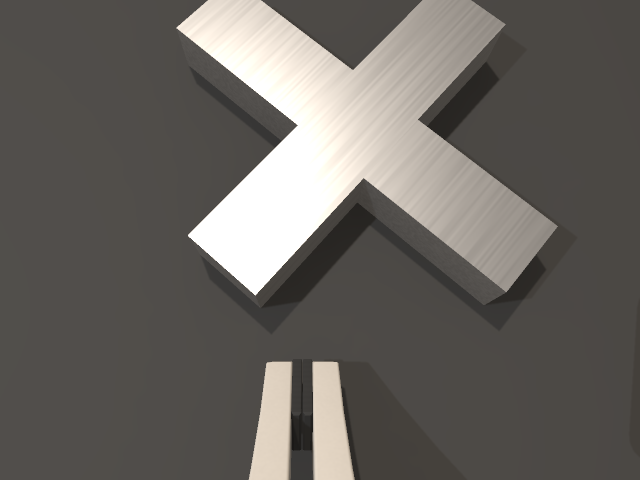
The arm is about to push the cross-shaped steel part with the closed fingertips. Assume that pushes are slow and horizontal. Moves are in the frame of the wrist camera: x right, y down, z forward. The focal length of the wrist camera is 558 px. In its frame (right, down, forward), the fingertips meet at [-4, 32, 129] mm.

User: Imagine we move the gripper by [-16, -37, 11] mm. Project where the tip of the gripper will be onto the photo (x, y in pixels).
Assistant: [241, 219]

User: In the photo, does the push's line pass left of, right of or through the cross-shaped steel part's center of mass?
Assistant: Left of it

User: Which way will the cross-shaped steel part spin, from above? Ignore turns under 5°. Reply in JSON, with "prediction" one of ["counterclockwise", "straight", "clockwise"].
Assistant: {"prediction": "clockwise"}

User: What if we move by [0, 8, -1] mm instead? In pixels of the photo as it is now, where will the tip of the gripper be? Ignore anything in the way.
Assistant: [302, 409]

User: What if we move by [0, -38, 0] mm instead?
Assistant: [302, 210]
